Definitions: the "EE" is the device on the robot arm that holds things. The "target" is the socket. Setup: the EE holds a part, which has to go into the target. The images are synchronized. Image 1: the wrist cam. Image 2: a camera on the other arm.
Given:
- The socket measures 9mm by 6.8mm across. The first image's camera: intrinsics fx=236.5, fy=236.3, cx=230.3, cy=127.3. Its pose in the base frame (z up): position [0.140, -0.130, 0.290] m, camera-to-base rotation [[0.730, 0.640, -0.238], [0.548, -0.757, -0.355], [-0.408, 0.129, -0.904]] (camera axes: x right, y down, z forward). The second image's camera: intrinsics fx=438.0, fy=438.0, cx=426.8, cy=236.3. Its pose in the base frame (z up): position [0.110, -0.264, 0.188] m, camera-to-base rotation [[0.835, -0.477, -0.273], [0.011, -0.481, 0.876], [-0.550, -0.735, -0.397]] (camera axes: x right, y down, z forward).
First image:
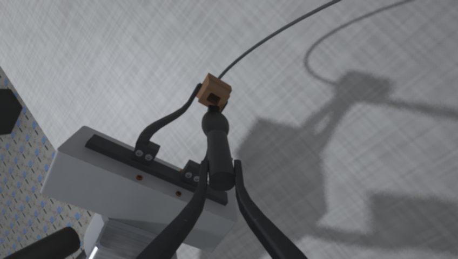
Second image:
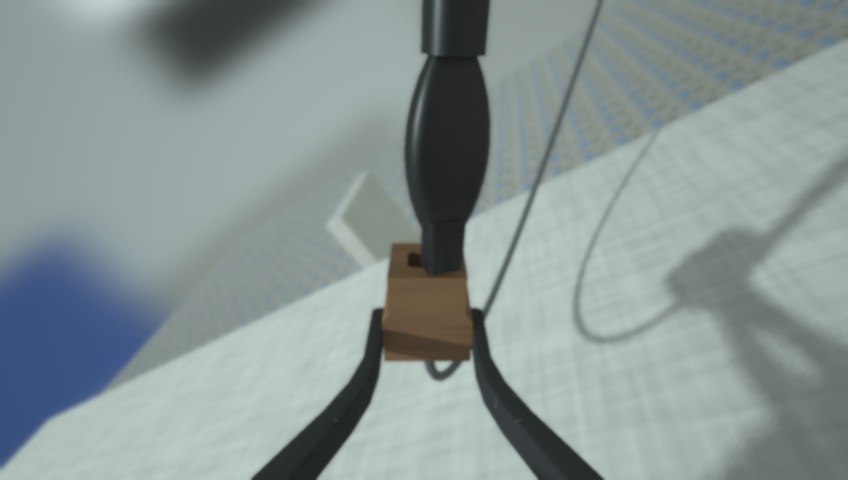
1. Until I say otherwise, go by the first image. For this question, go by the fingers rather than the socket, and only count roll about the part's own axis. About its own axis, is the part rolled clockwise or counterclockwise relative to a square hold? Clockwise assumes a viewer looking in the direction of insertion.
clockwise
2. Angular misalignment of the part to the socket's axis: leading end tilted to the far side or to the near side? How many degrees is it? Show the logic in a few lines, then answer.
If it were straight, the part would be seen about 23° from end-on
It's seen about 22° from end-on
Its tail end leans 23 - 22 = 1° to the near side, so its leading end points to the far side
Answer: 1° to the far side
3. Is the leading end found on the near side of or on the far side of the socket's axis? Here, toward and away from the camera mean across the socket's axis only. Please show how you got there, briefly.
The first image: leading end at [213, 108], socket at [213, 99]
The second image: leading end at [441, 266], socket at [427, 259]
Let g be the gap along the axis, d the offset away from the first image's camera, and s the offset to the right in the first image
s ≈ -0.4 mm
In the first image it looks 6.7 mm out along the axis: 0.35 g + 0.94 d = 6.7
In the second image it looks -1.6 mm out along the axis: 0.85 g - 0.45 d + 0.27 s = -1.6
Solving: g = 1.7 mm, d = 6.5 mm
Answer: far side
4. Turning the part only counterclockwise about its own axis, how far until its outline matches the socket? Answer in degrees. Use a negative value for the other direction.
-22
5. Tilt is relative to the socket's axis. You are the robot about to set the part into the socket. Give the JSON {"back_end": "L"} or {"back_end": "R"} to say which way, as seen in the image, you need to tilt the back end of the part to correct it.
{"back_end": "L"}
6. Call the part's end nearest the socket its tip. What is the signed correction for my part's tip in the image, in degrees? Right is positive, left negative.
3°
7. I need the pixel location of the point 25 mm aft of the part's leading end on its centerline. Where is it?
[215, 124]
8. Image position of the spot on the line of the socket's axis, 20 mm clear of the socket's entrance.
[213, 110]
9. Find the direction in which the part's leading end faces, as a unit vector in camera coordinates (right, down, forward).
[-0.11, -0.44, 0.89]
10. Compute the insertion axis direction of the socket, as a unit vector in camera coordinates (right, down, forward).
[-0.06, -0.46, 0.89]
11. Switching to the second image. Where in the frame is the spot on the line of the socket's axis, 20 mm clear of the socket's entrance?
[427, 175]
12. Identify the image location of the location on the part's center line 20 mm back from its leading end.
[446, 177]
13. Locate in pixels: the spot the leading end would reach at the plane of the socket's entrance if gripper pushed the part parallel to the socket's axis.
[441, 273]
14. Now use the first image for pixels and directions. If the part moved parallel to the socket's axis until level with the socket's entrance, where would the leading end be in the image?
[213, 107]
